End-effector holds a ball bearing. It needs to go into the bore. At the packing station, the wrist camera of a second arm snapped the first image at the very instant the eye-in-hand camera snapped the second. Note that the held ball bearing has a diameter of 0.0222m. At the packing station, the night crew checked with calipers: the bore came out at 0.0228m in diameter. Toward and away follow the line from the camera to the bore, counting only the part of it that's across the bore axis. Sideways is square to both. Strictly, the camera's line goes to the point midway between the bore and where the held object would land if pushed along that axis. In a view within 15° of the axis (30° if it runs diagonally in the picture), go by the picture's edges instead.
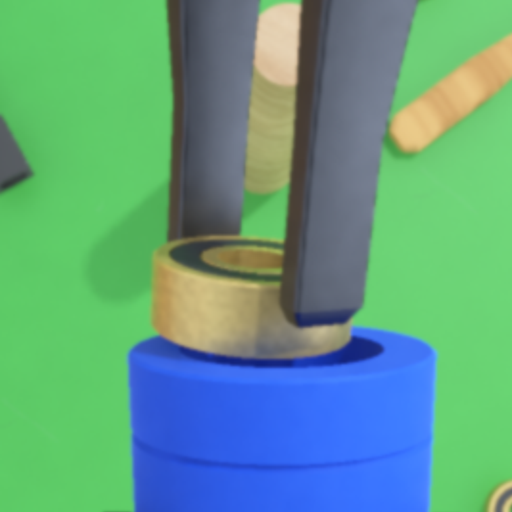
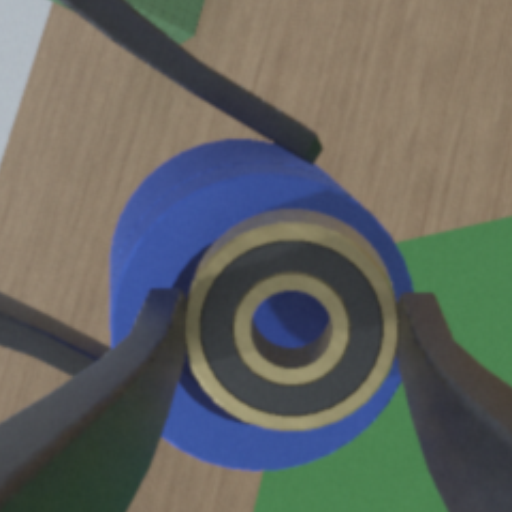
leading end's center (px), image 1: (250, 326)

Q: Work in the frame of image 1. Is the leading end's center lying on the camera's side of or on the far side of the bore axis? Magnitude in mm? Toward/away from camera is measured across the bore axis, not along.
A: far side, 0.9 mm
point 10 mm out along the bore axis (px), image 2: (278, 354)
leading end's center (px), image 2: (291, 310)
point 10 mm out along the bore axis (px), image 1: (281, 255)
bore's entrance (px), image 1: (281, 347)
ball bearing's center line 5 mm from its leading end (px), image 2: (291, 322)
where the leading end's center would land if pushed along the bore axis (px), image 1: (251, 346)
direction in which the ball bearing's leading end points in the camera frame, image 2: [0.02, -0.24, 0.97]

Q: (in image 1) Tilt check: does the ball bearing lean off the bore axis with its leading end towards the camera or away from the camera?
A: away

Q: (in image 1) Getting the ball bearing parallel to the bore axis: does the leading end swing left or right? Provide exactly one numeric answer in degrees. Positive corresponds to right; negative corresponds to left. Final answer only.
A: 5

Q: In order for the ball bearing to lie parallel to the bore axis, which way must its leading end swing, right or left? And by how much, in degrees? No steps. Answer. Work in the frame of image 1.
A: right, 5°
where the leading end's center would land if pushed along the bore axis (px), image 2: (288, 304)
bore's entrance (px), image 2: (266, 327)
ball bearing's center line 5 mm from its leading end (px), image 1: (254, 282)
